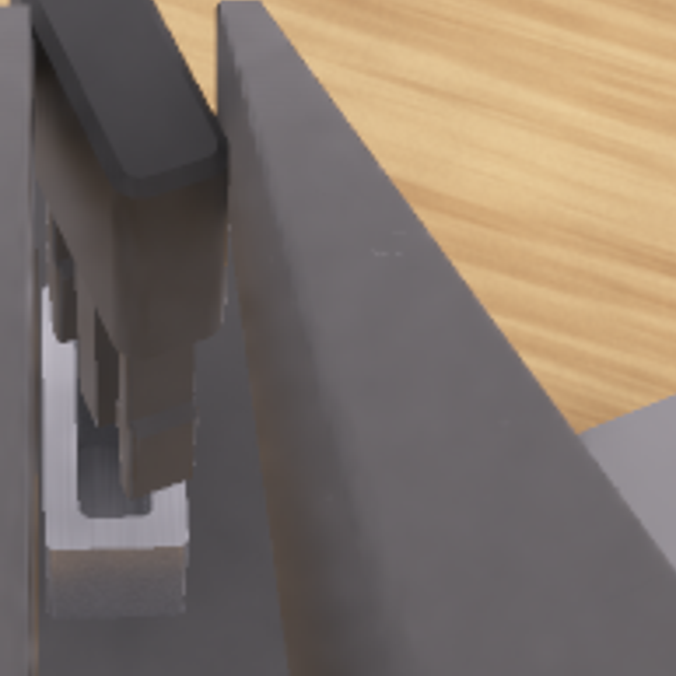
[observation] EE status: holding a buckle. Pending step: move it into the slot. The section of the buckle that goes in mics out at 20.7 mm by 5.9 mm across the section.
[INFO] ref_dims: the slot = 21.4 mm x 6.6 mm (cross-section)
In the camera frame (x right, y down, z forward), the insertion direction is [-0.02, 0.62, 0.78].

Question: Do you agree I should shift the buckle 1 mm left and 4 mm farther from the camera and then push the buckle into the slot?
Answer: Not yet. Roll the buckle 20° clockwise, as seen from its tail end. Then make that move, and push it straight in.

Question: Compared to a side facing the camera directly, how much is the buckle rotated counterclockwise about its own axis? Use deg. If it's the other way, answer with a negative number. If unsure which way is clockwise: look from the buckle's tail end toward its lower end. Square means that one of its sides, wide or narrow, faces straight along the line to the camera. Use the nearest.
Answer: 21

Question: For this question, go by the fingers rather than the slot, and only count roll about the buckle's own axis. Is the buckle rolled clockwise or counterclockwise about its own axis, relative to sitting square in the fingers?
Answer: counterclockwise
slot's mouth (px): x=112, y=410
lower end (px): x=120, y=400
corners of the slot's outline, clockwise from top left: x=73, y=311, x=144, y=309, x=153, y=516, x=78, y=518
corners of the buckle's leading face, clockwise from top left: x=50, y=326, x=113, y=305, x=194, y=478, x=128, y=501
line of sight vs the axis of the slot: 30°
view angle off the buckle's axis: 31°
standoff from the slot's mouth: 9 mm
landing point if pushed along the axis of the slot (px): x=120, y=453
